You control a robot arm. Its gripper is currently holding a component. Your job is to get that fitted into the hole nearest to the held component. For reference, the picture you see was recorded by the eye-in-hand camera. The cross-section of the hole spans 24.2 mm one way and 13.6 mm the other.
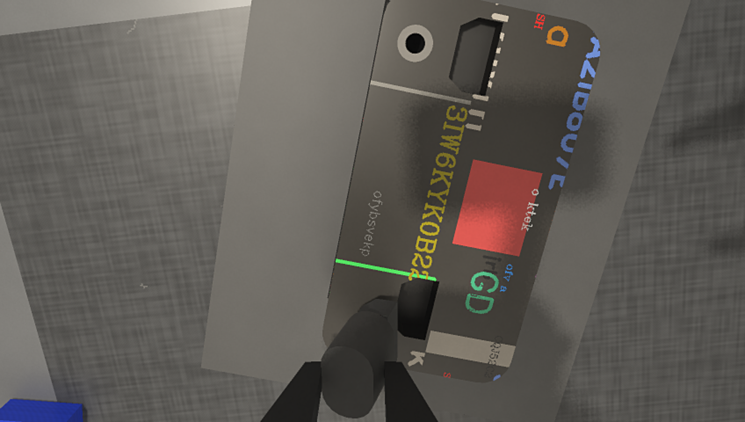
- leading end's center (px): [380, 328]
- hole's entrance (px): [414, 308]
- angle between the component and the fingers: 18°
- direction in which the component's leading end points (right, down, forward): [0.31, -0.30, 0.90]
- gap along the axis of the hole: 5 mm
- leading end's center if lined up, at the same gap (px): [415, 314]
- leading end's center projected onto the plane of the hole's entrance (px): [380, 321]
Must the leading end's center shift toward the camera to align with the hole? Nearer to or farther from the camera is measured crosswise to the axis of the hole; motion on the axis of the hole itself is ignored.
yes
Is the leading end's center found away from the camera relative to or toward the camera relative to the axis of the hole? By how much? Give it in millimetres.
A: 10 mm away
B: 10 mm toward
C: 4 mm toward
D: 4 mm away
D
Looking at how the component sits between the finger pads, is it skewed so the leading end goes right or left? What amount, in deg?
right, 18°
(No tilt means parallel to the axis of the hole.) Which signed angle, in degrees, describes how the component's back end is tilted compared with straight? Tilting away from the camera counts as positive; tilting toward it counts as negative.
+2°
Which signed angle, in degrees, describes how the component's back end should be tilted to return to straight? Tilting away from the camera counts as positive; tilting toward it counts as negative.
-2°
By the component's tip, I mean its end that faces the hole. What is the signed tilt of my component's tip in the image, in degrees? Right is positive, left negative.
18°
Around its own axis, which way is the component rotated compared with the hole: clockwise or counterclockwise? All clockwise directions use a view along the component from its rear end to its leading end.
counterclockwise
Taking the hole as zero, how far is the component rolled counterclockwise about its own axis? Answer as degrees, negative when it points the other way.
11
